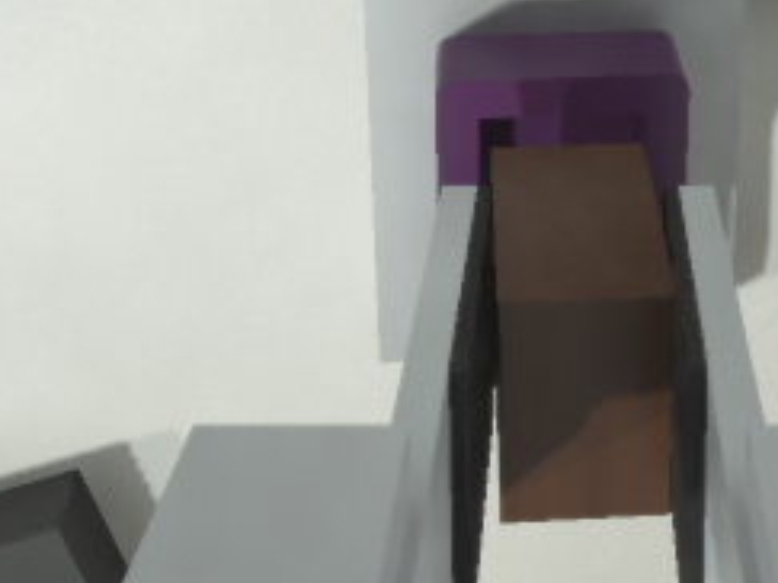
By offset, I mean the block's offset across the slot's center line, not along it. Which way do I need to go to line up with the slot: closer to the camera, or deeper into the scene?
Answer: Deeper into the scene.
